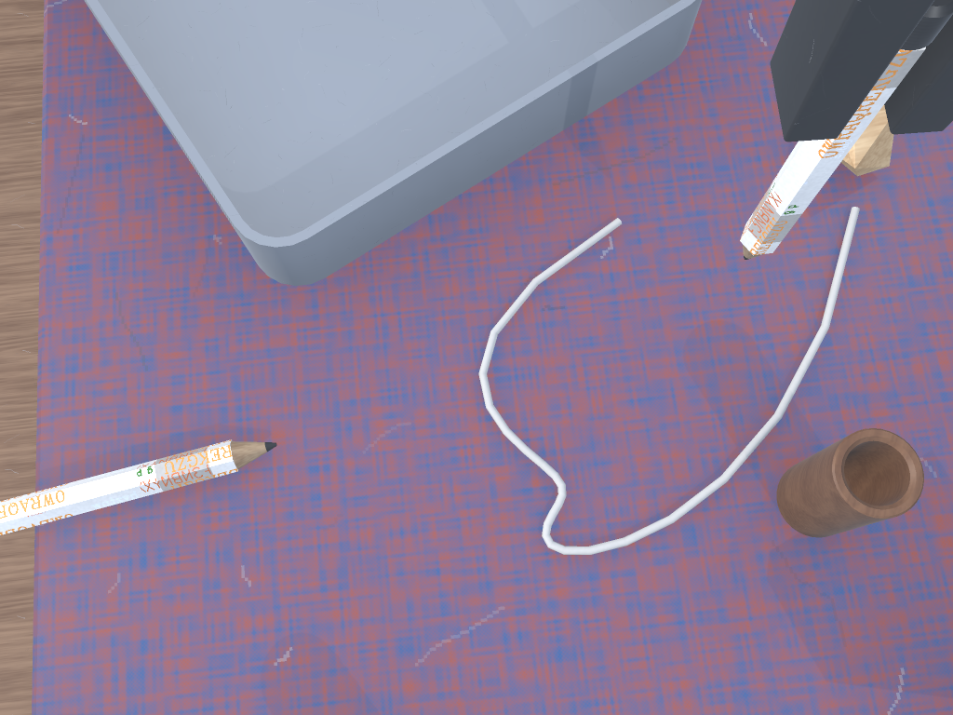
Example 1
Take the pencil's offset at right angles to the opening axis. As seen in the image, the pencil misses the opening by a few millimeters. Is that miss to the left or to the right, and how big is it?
To the left, 24 mm

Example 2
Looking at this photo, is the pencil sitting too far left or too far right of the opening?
It's sitting too far left.

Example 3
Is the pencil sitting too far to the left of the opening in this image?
Yes

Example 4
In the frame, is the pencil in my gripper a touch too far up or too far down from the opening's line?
up

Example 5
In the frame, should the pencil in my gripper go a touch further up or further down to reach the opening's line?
down
